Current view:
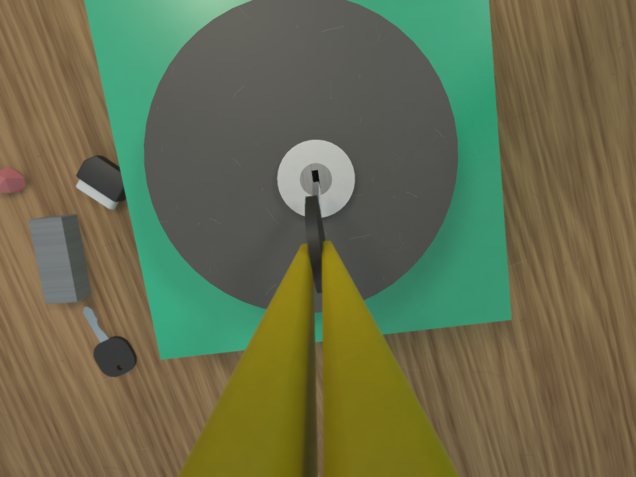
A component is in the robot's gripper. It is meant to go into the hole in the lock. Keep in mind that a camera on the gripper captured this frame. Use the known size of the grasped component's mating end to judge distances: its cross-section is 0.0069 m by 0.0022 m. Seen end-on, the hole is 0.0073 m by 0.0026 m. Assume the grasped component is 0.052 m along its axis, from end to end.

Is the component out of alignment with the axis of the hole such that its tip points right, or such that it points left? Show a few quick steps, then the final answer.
Tip at (316, 187)
50 mm back along its center line: (317, 265)
If it were straight, that would be at (306, 198)
The difference has a component of 10.1 px right
At about 3.8 px/mm, that's 10.1 / 3.8 = 2.7 mm
Its rear end leans asin(2.7 / 50) = 3° that way, so its tip points left
Answer: Left

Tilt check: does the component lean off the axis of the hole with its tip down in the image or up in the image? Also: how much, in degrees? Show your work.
Tip at (316, 187)
50 mm back along its center line: (317, 265)
If it were straight, that would be at (306, 198)
The difference has a component of 69.2 px down in the image
At about 3.75 px/mm, that's 69.2 / 3.75 = 18.5 mm
Its rear end leans asin(18.5 / 50) = 22° that way, so its tip points up in the image
Answer: 22° up

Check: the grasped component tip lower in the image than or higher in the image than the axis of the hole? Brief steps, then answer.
Tip at (316, 187), hole at (315, 179)
Gap along the axis ≈ 14.6 mm
Pushed straight in, it lands at (318, 185)
Its miss has a component of 5.6 px down in the image
Scale that way ≈ 2.52 px/mm
Offset = 5.6 / 2.52 = 2.2 mm
Answer: Lower
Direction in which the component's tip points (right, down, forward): [-0.01, -0.52, 0.85]
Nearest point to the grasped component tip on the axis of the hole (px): (313, 181)
